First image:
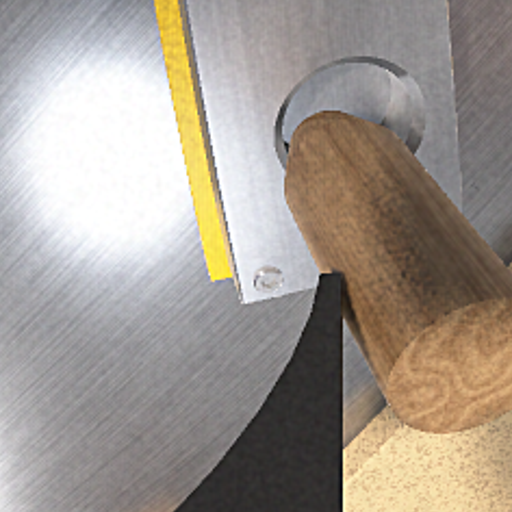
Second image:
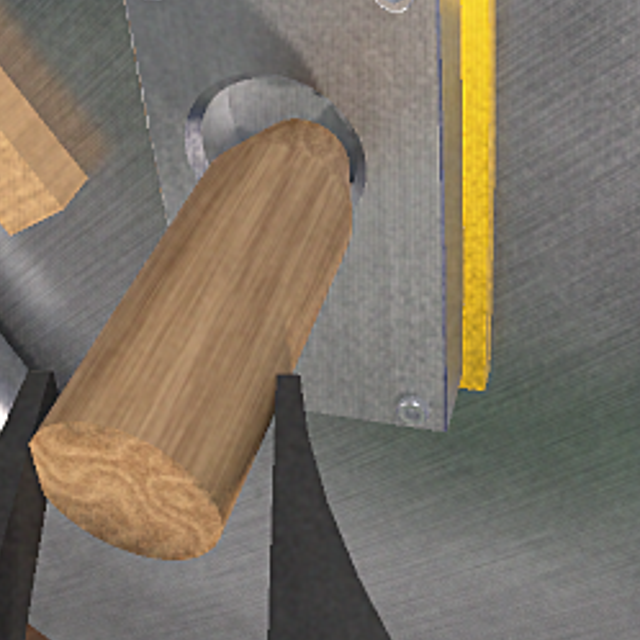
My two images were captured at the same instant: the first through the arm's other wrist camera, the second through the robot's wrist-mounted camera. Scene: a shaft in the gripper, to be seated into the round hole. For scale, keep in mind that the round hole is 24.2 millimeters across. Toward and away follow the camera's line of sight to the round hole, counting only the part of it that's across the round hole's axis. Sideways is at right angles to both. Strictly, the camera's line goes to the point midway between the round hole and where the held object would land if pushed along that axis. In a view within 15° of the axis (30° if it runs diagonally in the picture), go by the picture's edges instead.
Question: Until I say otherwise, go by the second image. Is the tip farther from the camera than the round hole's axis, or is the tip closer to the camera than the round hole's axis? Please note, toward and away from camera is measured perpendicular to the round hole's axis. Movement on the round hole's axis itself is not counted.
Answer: closer
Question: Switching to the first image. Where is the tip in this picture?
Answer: (326,144)
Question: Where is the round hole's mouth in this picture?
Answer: (352,128)
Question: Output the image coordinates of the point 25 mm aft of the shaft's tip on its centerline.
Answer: (372,217)
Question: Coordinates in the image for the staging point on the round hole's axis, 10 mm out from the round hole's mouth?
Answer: (370,154)
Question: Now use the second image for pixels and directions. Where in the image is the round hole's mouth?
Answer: (273,157)
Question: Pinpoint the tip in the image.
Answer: (303,159)
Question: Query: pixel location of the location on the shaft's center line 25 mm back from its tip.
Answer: (243,268)
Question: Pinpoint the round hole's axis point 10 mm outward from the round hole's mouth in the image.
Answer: (250,196)
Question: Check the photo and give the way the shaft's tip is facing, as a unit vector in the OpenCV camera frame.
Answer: [0.27, -0.56, 0.78]
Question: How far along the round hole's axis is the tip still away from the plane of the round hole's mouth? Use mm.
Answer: 1 mm
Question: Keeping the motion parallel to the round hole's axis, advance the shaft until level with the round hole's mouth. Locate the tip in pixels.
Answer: (306,153)
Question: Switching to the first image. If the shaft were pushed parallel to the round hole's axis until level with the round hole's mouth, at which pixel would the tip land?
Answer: (324,140)
